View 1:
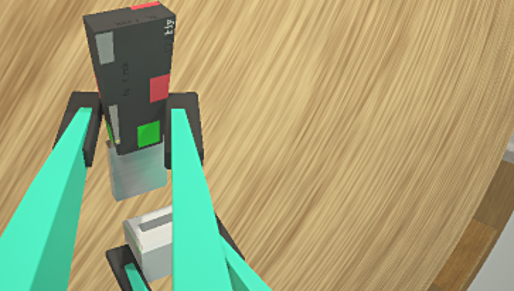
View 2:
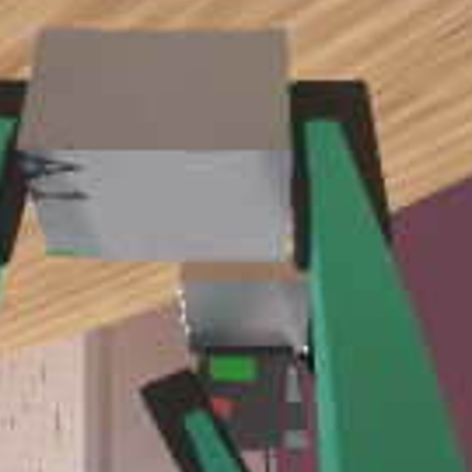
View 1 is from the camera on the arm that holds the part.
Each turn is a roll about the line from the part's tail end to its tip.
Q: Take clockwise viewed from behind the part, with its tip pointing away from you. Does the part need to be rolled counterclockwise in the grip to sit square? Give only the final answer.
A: no
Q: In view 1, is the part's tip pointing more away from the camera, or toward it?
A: away
